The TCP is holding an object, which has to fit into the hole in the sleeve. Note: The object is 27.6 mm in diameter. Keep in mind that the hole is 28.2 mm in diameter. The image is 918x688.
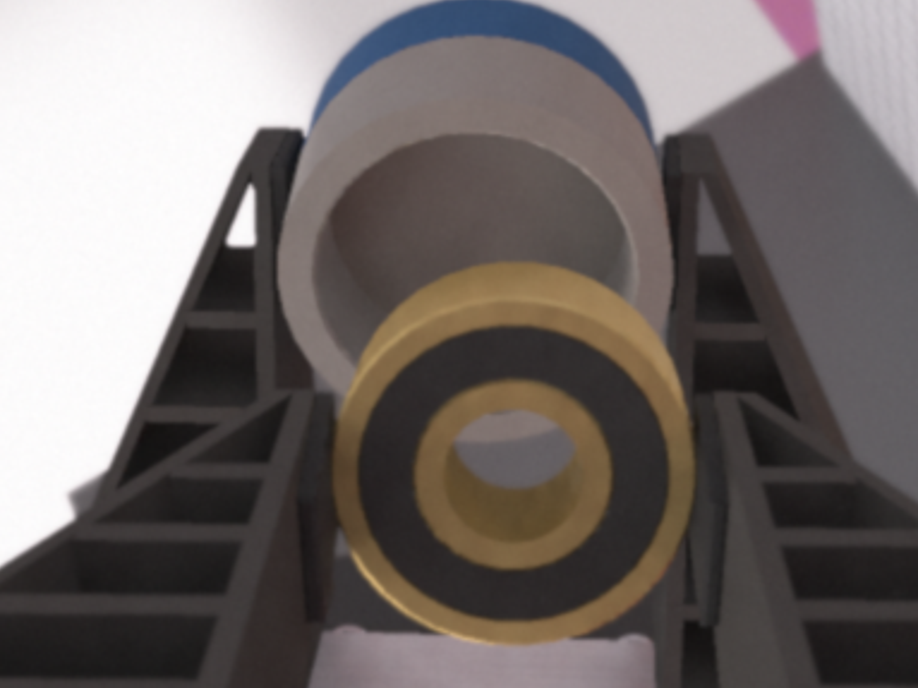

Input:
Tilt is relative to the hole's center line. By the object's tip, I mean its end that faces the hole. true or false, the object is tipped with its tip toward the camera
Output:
false
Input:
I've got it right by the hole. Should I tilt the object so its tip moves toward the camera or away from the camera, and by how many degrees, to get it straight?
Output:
Tip toward the camera, 17°
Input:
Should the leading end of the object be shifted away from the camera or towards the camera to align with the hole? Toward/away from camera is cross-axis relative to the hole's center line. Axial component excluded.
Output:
Towards
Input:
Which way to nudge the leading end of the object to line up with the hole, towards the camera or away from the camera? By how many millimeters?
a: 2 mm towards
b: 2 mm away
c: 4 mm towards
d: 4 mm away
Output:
c
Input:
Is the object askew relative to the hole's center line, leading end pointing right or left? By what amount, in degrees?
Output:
Right, 1 degree
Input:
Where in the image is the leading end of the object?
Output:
(515,427)
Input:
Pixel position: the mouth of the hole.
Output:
(475,280)
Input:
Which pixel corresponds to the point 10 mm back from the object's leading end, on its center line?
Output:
(513,466)
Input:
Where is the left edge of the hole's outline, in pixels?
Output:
(316,275)
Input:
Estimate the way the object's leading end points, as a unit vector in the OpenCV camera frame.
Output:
[0.02, -0.26, 0.97]
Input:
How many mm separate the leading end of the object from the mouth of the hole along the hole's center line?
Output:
17 mm
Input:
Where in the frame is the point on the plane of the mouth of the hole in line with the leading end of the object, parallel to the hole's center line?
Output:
(516,322)
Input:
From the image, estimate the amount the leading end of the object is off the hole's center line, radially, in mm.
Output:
6 mm
